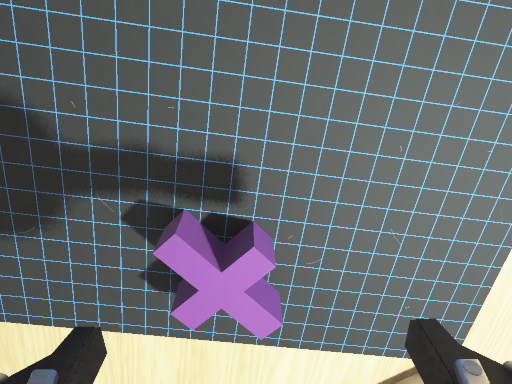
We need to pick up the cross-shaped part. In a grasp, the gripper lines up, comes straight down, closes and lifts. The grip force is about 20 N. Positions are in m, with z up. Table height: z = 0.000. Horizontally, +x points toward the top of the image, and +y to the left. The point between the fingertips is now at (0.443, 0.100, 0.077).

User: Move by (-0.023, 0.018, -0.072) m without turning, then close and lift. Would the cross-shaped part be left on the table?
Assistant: No.

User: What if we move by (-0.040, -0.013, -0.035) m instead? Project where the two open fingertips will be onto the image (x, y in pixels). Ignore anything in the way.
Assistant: (175, 343) and (387, 338)

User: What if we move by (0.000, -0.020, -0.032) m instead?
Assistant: (180, 279) and (419, 273)
